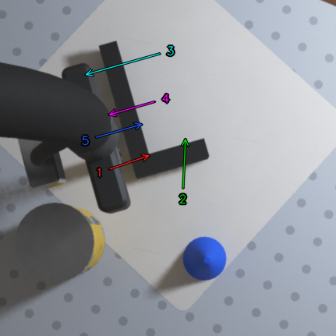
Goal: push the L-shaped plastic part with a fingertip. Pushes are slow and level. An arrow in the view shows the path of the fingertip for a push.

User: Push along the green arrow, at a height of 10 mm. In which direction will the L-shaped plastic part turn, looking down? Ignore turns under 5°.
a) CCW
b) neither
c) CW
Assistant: a
